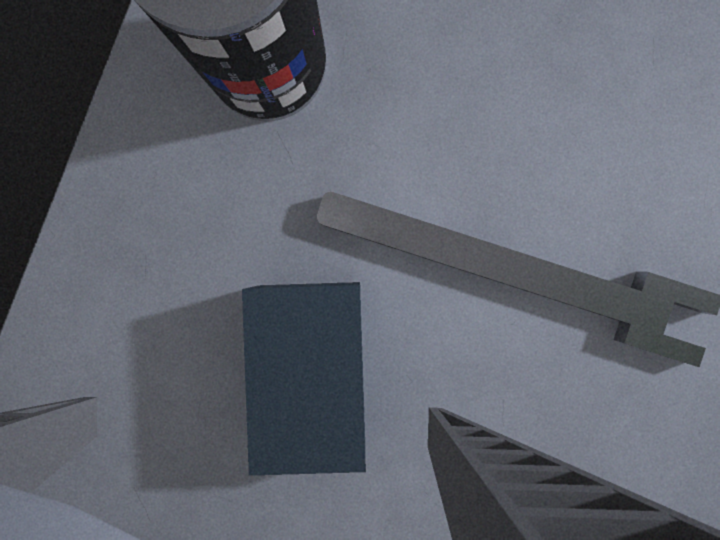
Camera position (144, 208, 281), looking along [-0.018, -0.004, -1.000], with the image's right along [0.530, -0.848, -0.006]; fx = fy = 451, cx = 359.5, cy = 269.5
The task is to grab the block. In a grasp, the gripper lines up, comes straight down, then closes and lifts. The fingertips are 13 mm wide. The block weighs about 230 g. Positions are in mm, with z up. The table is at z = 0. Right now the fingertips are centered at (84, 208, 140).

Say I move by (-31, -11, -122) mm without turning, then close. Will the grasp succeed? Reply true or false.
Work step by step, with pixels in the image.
Open fingertips: (208, 399) and (385, 404)
Their height above the table: 18 mm
Way in: clear.
The fingers overlap it by 21 mm from their tips.
Width at the pads: 63 mm
Once gripped, the pads press on it head-on.
Weight: about 230 g
Center of mass: (308, 372), 18 mm horizontally from the middle of where it's gripped
The pads can hold that.
Answer: true

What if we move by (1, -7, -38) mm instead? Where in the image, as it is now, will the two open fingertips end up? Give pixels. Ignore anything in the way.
(170, 391) and (430, 399)

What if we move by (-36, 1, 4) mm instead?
(26, 518) and (365, 528)

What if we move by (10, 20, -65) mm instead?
(154, 326) and (381, 333)

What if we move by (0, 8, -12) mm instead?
(97, 391) and (402, 400)

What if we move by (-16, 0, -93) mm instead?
(186, 381) and (385, 387)

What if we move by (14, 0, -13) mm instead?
(140, 370) and (443, 379)

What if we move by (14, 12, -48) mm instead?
(158, 334) and (405, 341)
